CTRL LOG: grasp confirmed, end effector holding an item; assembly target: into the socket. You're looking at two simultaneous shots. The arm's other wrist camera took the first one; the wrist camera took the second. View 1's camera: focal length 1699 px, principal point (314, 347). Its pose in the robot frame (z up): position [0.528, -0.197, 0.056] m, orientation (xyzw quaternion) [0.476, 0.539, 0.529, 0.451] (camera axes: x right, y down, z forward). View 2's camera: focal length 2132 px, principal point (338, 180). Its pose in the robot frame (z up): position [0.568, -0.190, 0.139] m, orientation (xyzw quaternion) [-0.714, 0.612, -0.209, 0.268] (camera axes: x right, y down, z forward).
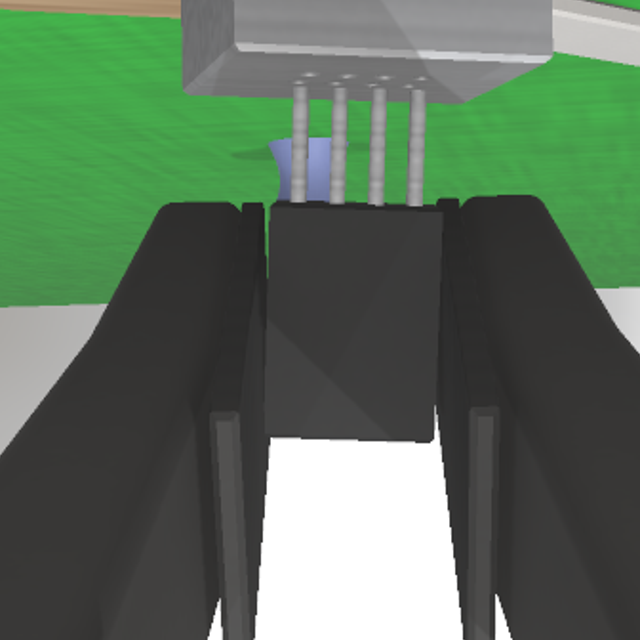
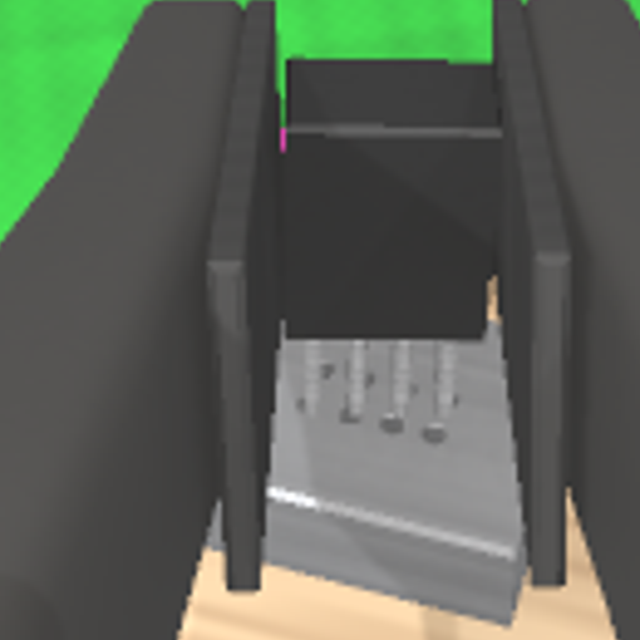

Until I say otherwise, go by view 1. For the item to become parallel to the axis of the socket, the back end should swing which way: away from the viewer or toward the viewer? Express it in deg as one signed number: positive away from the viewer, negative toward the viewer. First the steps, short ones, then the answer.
If it were straight, the item would be seen about 79° from end-on
It's seen about 88° from end-on
Its back end leans 88 - 79 = 9° away from the viewer, so its tip points toward the viewer
Answer: -9
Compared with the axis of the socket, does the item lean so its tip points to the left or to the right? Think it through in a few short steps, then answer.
Tip at (359, 89)
20 mm back along its center line: (350, 392)
If it were straight, that would be at (365, 395)
The difference has a component of 15.9 px to the left
At about 15.16 px/mm, that's 15.9 / 15.16 = 1.0 mm
Its back end leans asin(1.0 / 20) = 3° that way, so its tip points to the right
Answer: Right
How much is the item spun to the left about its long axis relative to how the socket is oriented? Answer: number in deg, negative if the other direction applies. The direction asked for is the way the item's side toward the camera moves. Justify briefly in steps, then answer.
Across its tip, its midline runs from (296, 87) to (424, 91)
Matched to the socket, that would run from (298, 86) to (420, 91)
So it's rolled about 17° to the left
Answer: 17
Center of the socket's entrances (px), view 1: (360, 79)
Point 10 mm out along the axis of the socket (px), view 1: (363, 232)
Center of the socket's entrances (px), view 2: (377, 400)
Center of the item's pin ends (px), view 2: (378, 394)
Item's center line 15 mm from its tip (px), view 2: (387, 204)
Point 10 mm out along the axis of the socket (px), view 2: (374, 299)
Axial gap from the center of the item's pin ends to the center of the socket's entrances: 0.6 mm
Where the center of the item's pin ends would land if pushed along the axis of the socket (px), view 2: (378, 400)
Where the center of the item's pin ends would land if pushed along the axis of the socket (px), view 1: (359, 79)
